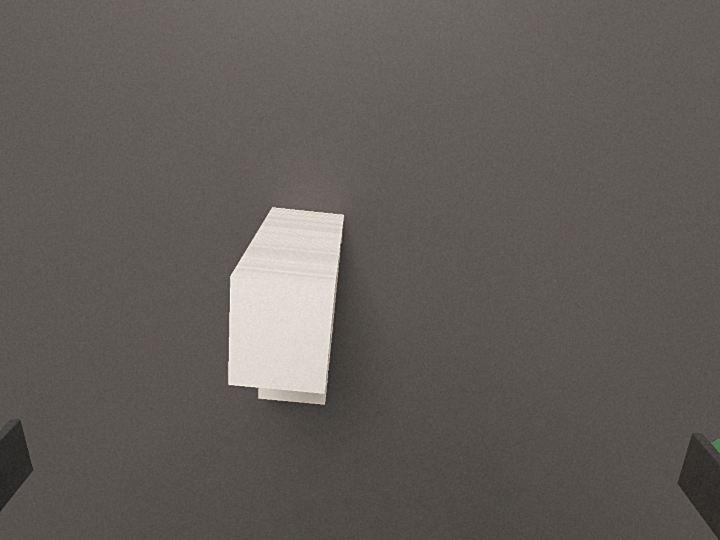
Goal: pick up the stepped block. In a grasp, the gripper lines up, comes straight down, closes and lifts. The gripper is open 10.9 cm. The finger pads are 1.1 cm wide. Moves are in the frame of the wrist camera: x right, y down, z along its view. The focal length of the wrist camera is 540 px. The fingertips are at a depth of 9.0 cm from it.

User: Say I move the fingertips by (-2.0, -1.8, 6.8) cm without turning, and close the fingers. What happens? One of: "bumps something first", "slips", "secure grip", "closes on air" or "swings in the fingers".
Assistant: secure grip

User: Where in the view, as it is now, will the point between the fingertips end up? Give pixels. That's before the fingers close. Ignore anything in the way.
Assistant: (290, 312)

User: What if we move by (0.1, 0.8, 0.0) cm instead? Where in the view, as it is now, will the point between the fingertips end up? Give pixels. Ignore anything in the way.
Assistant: (360, 498)

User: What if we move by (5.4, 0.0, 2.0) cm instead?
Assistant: (621, 417)

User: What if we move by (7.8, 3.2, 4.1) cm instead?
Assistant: (678, 523)

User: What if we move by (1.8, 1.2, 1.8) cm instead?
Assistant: (446, 482)

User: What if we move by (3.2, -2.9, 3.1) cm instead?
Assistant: (499, 275)

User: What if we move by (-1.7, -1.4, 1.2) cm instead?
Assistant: (266, 353)

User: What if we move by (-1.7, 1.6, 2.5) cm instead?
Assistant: (277, 487)
